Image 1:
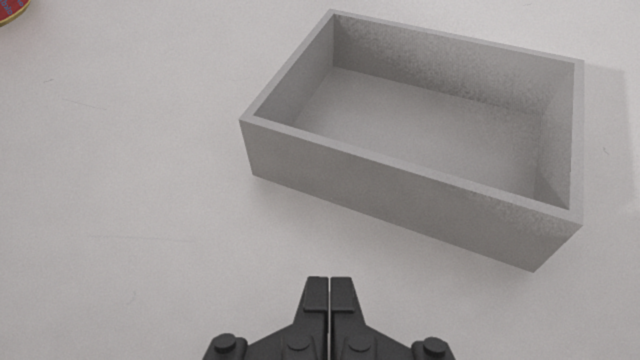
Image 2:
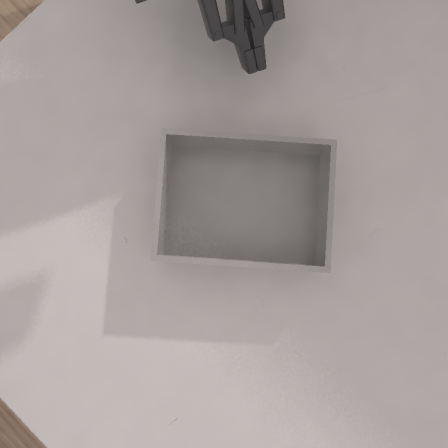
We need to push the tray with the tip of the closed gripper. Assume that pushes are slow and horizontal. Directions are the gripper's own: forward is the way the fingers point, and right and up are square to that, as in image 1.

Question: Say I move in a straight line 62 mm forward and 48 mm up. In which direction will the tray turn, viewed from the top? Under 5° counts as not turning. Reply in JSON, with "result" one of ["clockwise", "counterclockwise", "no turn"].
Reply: {"result": "clockwise"}

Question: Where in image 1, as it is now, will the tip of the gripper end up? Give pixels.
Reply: (329, 124)

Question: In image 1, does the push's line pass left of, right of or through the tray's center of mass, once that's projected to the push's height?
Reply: Left of it

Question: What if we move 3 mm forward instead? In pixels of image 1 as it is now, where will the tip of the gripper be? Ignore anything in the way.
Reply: (330, 306)
